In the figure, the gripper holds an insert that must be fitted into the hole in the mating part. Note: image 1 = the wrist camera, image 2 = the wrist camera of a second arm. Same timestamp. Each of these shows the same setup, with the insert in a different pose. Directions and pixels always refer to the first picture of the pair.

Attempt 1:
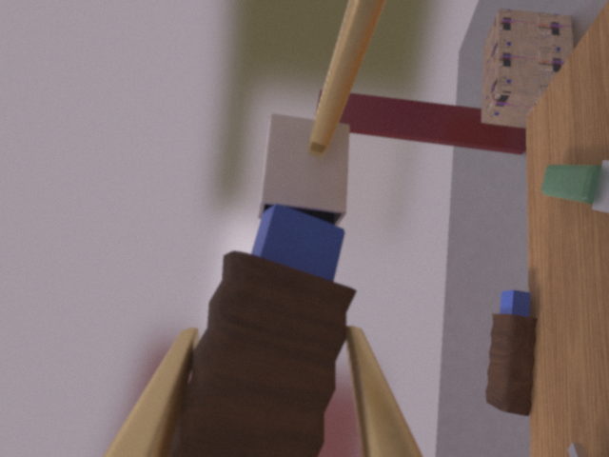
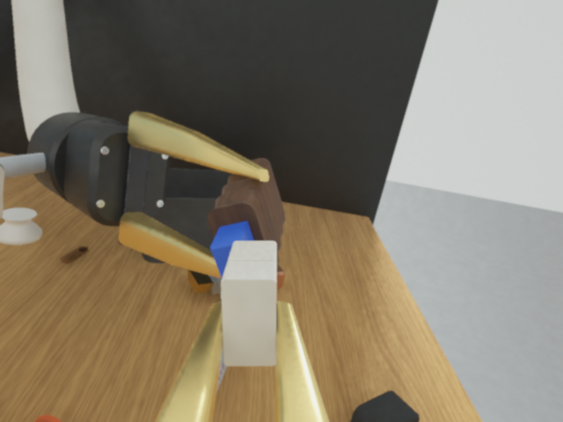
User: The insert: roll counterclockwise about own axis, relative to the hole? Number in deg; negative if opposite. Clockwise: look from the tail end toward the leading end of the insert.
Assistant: -15

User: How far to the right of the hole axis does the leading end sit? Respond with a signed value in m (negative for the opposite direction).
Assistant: 0.001

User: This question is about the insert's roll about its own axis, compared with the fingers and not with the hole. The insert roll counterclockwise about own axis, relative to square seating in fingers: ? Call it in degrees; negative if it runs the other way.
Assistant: -23

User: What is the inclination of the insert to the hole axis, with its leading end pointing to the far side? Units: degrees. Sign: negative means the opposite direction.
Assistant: -4
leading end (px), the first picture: (304, 219)
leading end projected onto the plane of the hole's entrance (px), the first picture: (305, 206)
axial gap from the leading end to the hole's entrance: 0.004 m

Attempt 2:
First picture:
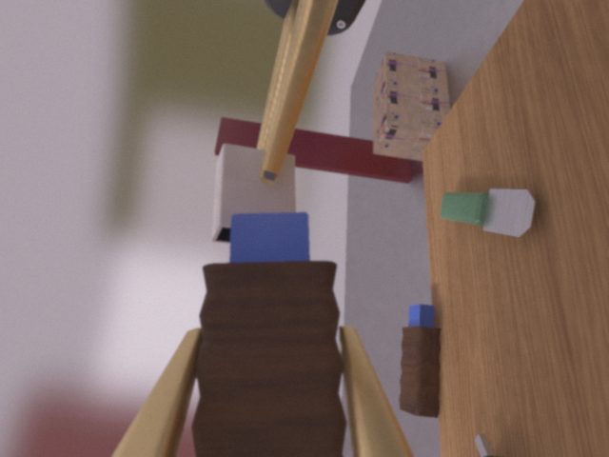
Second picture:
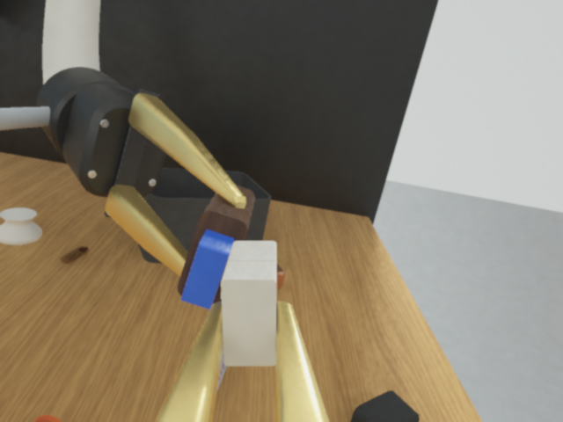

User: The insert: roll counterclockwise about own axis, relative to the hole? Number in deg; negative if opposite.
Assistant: 20

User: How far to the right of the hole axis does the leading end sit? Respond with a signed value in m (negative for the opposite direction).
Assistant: 0.006

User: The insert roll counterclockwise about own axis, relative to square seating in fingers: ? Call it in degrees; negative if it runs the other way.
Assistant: 0

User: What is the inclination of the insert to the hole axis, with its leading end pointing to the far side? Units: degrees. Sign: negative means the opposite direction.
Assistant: 0
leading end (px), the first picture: (271, 220)
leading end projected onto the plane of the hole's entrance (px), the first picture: (271, 216)
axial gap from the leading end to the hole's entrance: 0.001 m

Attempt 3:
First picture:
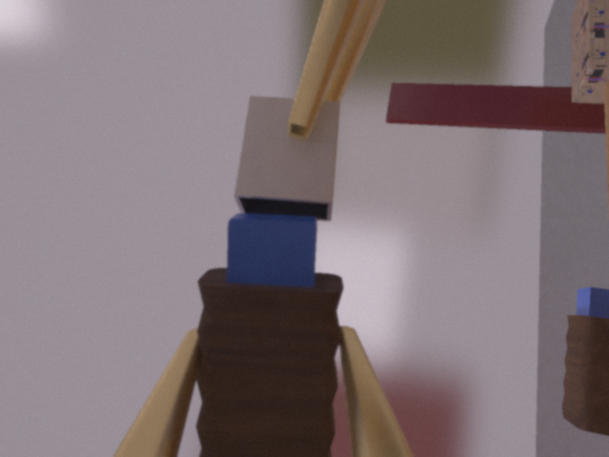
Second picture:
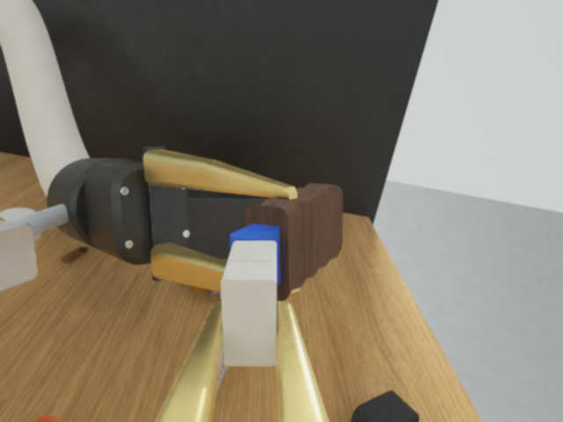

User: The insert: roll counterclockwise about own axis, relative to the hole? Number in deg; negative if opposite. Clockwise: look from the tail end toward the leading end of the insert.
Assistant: -2

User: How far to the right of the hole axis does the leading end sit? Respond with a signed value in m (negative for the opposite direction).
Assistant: -0.002

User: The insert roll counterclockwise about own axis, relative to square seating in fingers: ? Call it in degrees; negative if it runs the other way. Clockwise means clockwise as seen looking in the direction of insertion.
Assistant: 3

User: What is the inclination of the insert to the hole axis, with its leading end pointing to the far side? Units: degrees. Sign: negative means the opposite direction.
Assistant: -28
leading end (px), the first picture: (274, 217)
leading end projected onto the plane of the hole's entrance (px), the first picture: (276, 202)
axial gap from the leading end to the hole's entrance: 0.005 m

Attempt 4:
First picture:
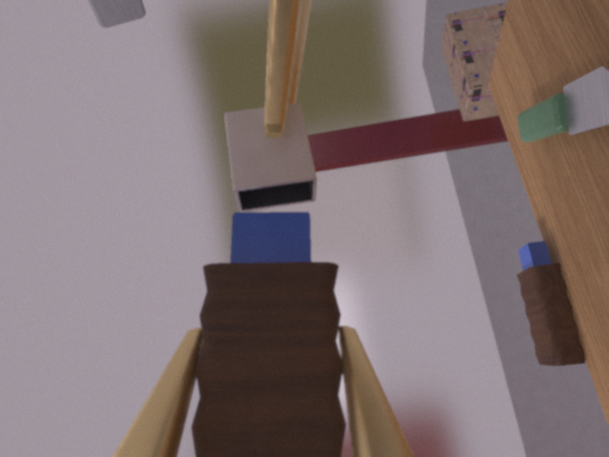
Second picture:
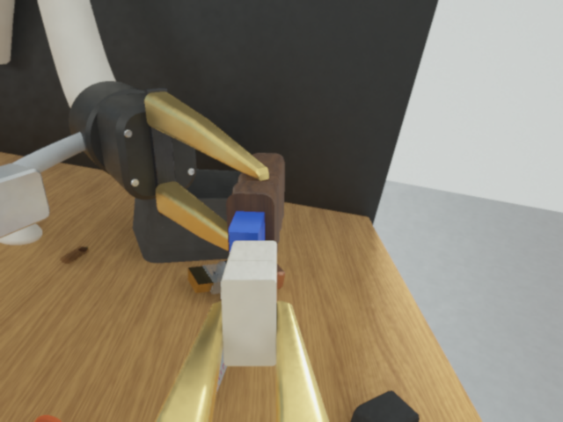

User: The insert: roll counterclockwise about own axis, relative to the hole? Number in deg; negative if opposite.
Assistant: 1

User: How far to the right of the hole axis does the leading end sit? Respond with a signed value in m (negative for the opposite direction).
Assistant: -0.003

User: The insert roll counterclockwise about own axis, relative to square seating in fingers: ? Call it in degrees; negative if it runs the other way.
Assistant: 0

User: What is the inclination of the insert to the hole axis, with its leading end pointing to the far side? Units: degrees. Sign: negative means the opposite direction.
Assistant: -5
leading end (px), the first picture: (272, 219)
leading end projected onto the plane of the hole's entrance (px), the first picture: (267, 189)
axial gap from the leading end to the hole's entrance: 0.011 m

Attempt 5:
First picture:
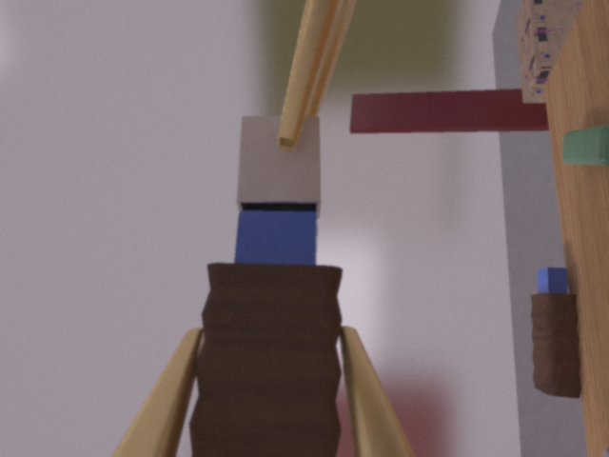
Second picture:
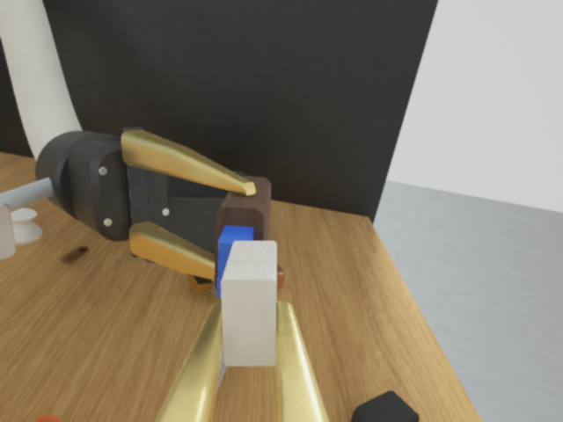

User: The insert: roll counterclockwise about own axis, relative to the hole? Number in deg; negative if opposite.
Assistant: 3

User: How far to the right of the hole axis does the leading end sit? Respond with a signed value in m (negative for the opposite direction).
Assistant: 0.000

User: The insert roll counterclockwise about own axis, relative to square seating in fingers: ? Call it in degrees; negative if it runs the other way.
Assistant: 4

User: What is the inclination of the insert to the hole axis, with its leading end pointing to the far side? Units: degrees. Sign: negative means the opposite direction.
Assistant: -2
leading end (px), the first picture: (279, 217)
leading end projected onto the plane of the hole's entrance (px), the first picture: (280, 199)
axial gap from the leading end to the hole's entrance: 0.006 m
